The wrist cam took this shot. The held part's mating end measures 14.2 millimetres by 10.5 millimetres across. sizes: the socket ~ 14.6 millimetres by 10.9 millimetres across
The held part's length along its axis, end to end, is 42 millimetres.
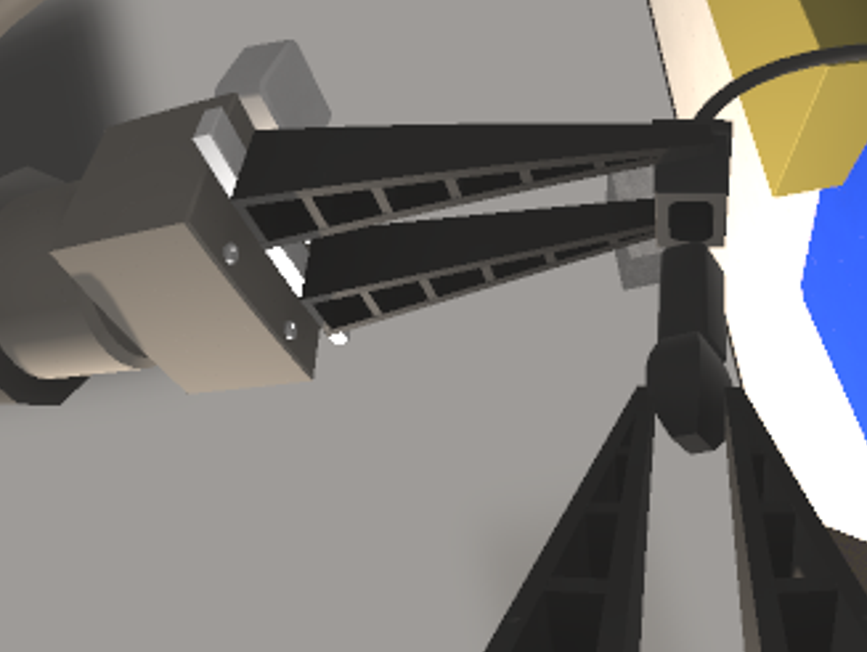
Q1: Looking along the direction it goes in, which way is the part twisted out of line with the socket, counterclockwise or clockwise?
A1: It's twisted 23.3° counterclockwise out of line.
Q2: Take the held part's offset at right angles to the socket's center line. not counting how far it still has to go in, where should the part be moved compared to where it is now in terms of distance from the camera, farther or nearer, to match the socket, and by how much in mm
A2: farther, 11 mm
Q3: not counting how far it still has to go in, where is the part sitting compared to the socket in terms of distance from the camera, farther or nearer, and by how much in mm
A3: nearer, 11 mm
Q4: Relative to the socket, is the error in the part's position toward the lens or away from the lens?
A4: Toward the lens
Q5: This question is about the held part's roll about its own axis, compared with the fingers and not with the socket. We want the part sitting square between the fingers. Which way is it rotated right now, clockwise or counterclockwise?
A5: Right now it's rotated counterclockwise, by 23.3°.
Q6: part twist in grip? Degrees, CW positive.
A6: -23.3°
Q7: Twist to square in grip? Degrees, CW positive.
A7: +23.3°
